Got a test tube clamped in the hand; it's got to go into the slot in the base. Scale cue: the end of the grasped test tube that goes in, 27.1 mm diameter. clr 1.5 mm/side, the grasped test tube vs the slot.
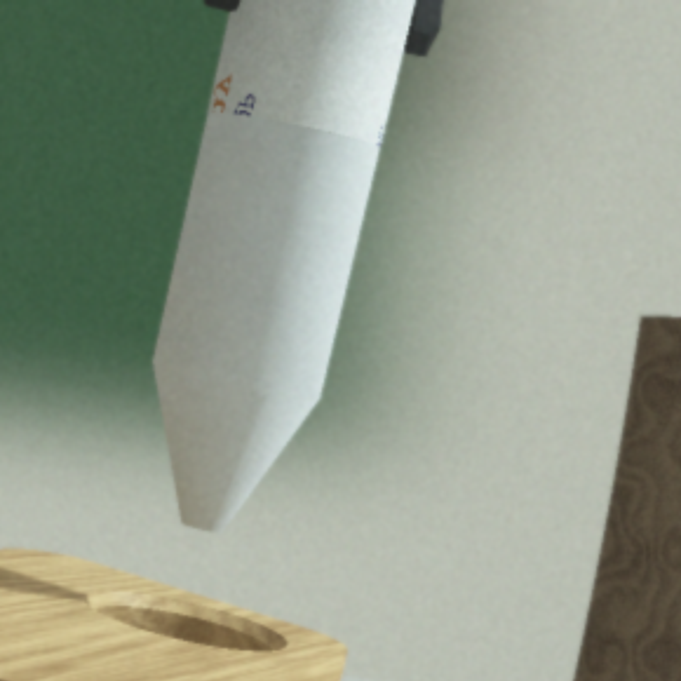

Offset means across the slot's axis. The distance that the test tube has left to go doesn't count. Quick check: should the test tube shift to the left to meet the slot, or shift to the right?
It should shift to the right.

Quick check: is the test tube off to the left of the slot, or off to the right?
It's off to the left.

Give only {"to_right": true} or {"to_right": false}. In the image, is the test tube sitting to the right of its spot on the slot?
{"to_right": false}
